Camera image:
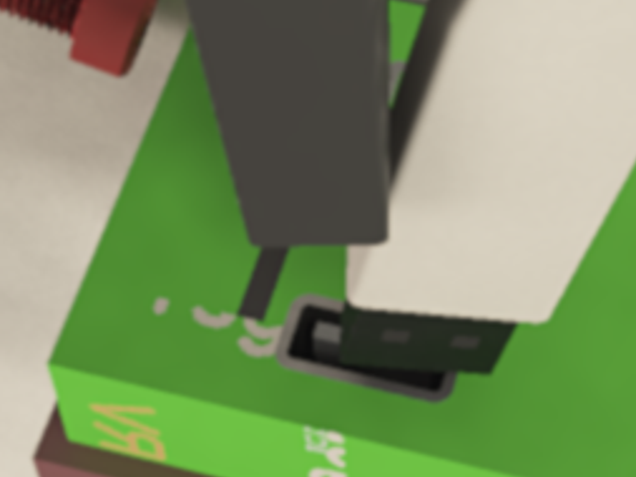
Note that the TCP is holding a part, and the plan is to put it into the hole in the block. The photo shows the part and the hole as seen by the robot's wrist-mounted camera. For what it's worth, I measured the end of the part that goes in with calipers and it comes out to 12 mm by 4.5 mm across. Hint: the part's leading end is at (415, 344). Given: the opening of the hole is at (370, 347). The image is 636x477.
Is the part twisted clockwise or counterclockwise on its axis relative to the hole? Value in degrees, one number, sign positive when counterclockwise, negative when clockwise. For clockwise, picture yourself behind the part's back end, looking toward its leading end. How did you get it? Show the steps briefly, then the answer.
Across its leading end, its midline runs from (339, 337) to (491, 350)
Matched to the hole, that would run from (342, 319) to (489, 369)
So it's rolled about 15° counterclockwise
Answer: 15
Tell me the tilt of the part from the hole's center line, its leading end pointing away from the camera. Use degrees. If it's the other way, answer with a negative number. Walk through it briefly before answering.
Leading end at (415, 344)
30 mm back along its center line: (503, 148)
If it were straight, that would be at (415, 120)
The difference has a component of 24.7 px toward the camera
At about 12.48 px/mm, that's 24.7 / 12.48 = 2.0 mm
Its back end leans asin(2.0 / 30) = 4° that way, so its leading end points away from the camera
Answer: 4
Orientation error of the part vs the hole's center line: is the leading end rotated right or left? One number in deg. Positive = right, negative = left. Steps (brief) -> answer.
Leading end at (415, 344)
30 mm back along its center line: (503, 148)
If it were straight, that would be at (415, 120)
The difference has a component of 87.1 px right
At about 15.22 px/mm, that's 87.1 / 15.22 = 5.7 mm
Its back end leans asin(5.7 / 30) = 11° that way, so its leading end points left
Answer: -11
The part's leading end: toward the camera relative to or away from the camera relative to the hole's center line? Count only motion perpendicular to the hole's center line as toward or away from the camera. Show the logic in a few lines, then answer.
Leading end at (415, 344), hole at (370, 347)
Gap along the axis ≈ 2.5 mm
Pushed straight in, it lands at (416, 359)
Its miss has a component of 13.0 px toward the camera
Scale that way ≈ 11.22 px/mm
Offset = 13.0 / 11.22 = 1.2 mm
Answer: Toward
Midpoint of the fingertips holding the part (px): (530, 125)
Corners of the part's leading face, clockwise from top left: (340, 311), (491, 324), (492, 377), (338, 364)
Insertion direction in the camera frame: [-0.01, 0.59, 0.81]
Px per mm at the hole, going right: 12.7
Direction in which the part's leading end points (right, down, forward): [-0.20, 0.53, 0.83]
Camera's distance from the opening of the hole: 16.6 cm
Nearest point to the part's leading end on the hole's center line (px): (370, 332)
